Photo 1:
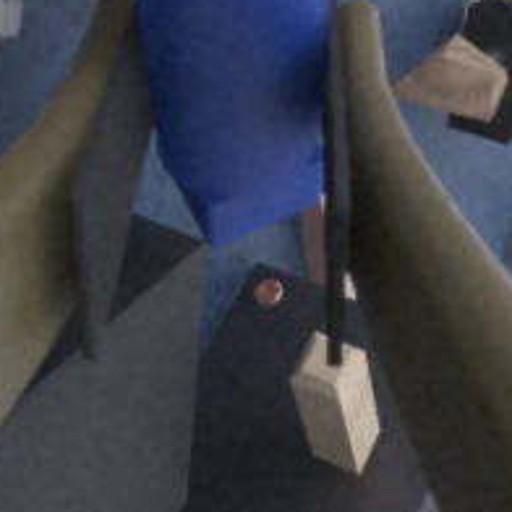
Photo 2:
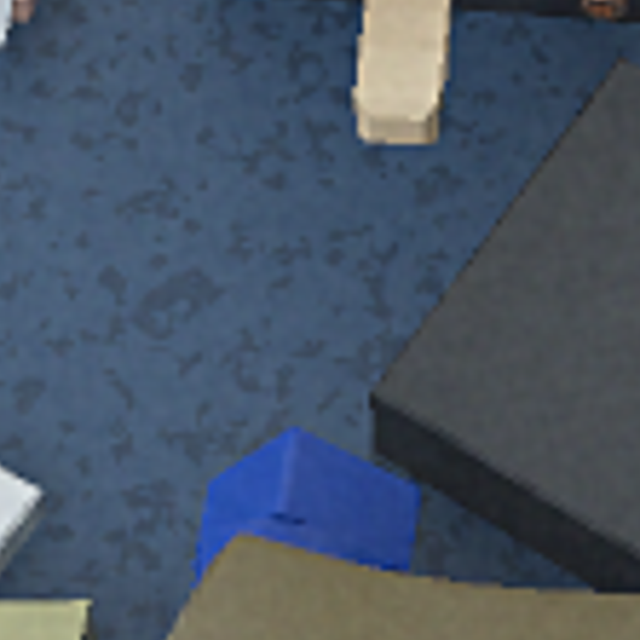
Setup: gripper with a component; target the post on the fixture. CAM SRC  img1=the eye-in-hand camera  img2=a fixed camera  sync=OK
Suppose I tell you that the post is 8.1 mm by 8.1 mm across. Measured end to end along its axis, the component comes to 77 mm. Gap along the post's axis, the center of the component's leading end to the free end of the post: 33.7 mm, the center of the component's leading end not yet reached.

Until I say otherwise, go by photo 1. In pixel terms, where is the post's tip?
(326, 361)
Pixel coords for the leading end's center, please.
(241, 178)
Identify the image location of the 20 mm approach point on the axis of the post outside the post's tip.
(308, 291)
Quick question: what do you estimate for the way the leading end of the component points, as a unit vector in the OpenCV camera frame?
[-0.02, 0.67, 0.75]
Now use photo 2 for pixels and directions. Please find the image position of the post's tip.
(396, 131)
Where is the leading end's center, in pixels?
(315, 485)
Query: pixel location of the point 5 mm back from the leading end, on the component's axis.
(307, 529)
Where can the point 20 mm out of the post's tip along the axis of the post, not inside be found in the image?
(375, 316)
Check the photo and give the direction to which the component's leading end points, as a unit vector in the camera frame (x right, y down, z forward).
[0.13, -0.83, 0.54]
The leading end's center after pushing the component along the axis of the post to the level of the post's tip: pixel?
(350, 173)
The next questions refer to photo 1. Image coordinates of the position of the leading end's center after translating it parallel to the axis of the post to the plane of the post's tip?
(280, 308)
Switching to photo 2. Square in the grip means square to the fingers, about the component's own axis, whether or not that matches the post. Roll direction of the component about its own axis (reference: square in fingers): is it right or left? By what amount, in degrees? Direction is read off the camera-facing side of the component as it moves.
28° left
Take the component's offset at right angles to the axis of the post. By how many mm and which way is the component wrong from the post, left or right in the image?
4.0 mm left
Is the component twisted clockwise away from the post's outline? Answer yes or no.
Yes
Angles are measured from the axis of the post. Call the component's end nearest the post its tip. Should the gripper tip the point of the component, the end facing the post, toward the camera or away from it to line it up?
Toward the camera
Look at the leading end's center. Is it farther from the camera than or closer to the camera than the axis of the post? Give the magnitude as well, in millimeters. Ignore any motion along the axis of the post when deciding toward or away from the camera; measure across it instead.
10.2 mm farther
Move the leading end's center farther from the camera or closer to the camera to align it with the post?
closer
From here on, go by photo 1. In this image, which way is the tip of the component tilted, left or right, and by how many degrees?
Left, 8 degrees
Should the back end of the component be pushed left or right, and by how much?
Left, 8°
